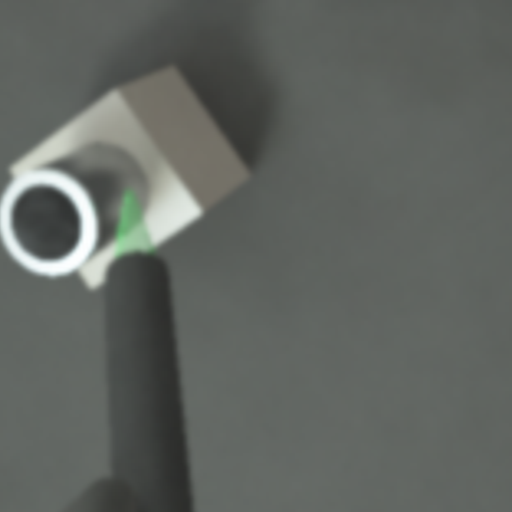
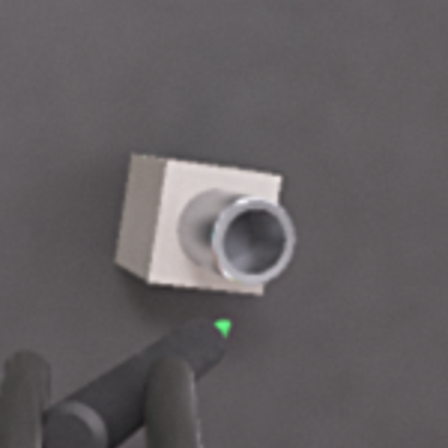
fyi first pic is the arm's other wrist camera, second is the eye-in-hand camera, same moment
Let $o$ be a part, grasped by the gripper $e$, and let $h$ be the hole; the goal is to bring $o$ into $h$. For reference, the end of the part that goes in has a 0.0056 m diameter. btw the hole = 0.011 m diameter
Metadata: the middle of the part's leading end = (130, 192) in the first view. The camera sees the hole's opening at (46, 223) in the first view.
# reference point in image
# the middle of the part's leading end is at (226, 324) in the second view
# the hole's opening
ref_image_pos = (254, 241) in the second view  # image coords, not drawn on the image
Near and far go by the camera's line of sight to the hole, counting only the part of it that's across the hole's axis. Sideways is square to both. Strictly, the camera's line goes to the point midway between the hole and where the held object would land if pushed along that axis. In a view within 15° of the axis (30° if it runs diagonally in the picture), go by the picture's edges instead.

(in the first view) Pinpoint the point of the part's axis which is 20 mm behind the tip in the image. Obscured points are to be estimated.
(137, 295)
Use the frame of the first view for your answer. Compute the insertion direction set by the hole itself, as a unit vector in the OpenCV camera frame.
[0.37, -0.15, 0.92]
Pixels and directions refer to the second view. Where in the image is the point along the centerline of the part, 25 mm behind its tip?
(185, 355)
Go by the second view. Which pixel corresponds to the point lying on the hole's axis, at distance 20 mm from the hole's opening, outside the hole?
(302, 257)
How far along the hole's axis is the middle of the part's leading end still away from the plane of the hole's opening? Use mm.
2.0 mm
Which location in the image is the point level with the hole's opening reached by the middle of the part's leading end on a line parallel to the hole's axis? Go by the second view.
(222, 322)
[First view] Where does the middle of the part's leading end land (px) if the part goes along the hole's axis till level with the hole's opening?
(136, 189)
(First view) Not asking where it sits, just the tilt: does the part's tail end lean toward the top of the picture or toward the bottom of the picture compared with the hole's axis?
Down
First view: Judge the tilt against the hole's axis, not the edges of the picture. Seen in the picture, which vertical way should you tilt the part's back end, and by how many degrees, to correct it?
Up, 31°
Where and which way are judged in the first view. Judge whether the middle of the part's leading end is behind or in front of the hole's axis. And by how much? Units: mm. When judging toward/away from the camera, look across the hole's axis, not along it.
13.9 mm in front
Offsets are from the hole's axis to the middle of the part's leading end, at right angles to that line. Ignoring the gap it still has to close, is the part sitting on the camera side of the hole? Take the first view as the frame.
Yes
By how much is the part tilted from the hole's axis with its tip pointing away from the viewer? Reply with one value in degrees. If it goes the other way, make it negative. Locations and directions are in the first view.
7
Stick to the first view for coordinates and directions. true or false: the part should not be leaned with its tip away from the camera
true
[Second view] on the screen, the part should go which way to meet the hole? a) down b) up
b
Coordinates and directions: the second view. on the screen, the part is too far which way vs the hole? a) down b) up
a
